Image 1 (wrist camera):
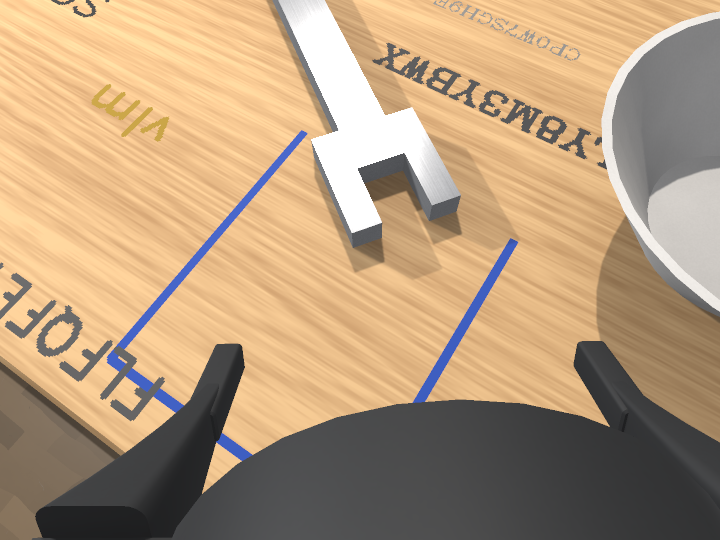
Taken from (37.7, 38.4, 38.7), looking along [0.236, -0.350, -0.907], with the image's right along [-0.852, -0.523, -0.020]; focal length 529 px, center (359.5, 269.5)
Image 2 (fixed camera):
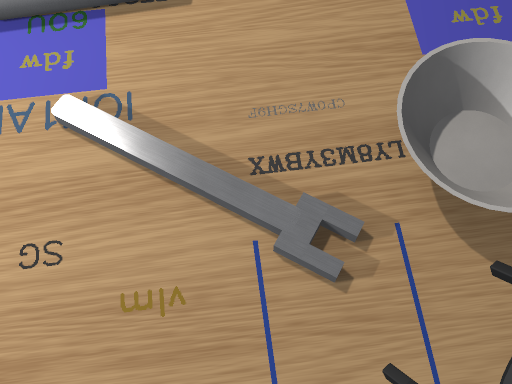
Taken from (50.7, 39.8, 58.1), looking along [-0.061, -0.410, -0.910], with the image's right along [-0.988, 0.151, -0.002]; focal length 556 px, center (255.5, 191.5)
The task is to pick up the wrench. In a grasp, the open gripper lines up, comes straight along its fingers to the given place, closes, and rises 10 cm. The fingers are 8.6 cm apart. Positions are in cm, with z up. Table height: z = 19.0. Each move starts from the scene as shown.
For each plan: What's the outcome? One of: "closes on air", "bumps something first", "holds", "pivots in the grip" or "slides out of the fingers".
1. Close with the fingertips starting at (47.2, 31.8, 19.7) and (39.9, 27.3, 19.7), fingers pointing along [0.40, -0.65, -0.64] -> pivots in the grip
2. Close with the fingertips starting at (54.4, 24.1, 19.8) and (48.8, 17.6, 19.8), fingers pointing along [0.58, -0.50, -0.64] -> holds
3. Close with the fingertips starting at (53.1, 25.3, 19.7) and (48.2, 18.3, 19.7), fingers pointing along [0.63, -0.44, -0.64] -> holds
